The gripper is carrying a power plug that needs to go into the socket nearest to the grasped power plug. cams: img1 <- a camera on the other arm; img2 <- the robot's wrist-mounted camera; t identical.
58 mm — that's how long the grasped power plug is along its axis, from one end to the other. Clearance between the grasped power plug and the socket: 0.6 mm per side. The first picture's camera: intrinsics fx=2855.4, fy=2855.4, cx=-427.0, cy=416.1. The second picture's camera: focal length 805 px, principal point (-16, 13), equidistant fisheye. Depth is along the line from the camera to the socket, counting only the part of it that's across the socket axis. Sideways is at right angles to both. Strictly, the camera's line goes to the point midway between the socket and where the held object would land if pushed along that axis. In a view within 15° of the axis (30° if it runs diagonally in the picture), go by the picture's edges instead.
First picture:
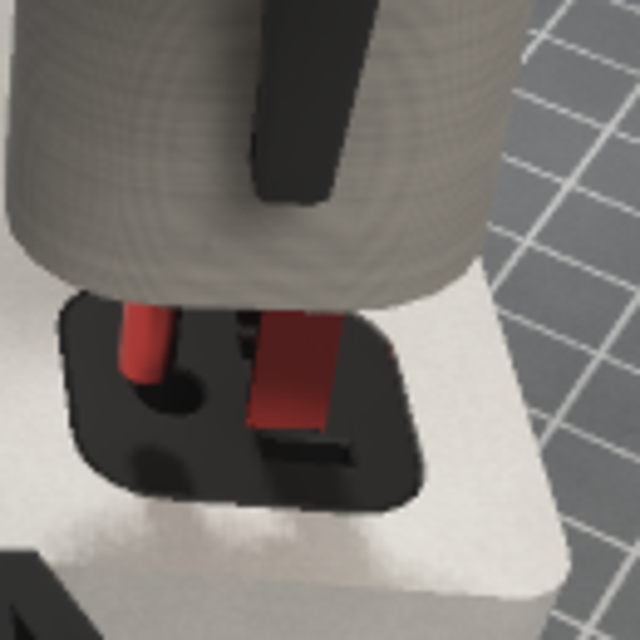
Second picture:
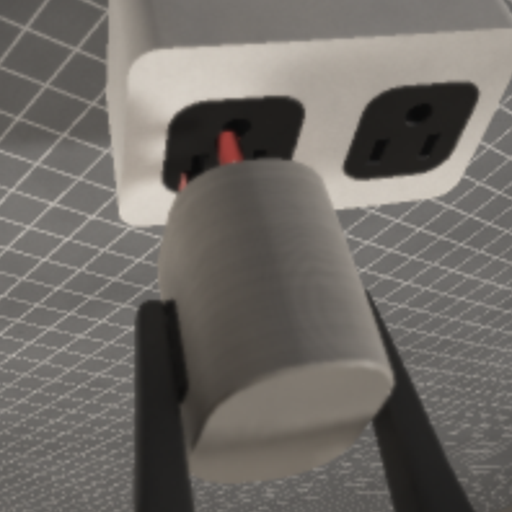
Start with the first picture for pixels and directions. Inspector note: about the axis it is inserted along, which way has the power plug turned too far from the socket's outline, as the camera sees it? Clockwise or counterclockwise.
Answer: clockwise

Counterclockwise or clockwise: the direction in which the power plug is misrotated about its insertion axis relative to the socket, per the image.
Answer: clockwise

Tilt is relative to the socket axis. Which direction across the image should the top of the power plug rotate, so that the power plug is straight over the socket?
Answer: Right

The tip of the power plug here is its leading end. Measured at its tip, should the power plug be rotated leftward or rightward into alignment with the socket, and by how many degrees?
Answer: Leftward, 7°

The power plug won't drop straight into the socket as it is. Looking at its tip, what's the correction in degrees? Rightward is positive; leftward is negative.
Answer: -7°

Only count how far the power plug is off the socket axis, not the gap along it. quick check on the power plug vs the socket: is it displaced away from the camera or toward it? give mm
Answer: toward the camera, 4.9 mm

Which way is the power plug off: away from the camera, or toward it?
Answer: toward

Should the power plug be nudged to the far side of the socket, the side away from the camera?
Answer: Yes

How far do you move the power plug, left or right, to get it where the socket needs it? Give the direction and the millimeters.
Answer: 2.2 mm right

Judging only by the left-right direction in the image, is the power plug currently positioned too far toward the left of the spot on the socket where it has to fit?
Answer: Yes

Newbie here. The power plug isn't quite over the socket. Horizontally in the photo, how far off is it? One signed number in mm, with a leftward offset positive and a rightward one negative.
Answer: +2.2 mm
